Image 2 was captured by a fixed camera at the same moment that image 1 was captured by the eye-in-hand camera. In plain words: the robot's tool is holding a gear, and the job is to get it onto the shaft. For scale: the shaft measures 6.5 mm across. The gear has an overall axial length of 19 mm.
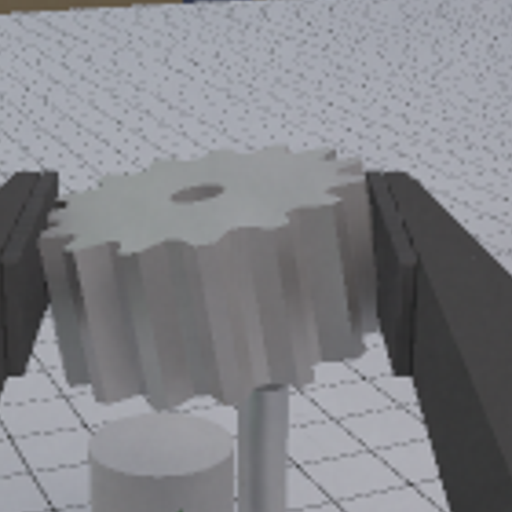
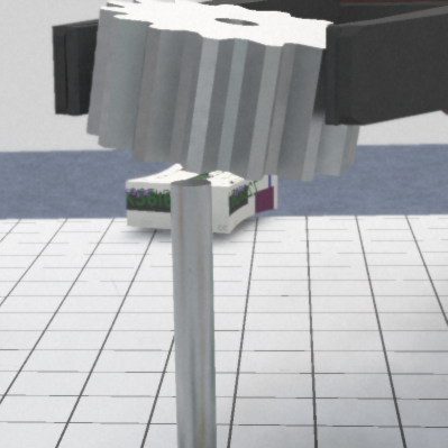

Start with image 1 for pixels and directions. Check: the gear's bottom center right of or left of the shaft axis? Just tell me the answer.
Left
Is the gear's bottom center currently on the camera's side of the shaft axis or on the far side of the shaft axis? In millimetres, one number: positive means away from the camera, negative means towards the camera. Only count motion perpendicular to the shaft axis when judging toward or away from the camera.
0
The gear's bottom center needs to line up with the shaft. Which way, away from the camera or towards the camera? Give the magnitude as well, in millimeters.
0 mm
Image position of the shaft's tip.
[263, 381]
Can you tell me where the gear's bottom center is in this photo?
[224, 337]
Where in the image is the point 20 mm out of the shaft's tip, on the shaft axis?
[264, 229]
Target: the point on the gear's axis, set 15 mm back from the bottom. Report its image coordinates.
[203, 223]
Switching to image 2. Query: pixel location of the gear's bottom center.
[219, 145]
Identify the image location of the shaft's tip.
[190, 182]
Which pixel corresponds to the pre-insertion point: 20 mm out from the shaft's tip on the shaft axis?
[187, 53]
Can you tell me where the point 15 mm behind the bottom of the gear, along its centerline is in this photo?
[233, 47]
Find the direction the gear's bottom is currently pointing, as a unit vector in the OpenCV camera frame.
[-0.11, 0.94, 0.31]
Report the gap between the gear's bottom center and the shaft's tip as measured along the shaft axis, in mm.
6 mm
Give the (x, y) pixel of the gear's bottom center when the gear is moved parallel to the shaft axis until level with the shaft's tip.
[219, 184]
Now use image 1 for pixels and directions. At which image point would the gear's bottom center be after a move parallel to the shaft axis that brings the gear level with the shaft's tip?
[224, 382]
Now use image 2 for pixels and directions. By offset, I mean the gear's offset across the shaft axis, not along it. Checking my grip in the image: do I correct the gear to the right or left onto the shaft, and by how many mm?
Left, 4 mm
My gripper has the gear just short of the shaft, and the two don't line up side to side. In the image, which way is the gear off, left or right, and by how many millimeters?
Right, 4 mm
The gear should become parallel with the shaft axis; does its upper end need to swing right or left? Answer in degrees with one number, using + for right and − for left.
-9
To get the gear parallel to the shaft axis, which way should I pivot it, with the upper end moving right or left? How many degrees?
Left, 9 degrees
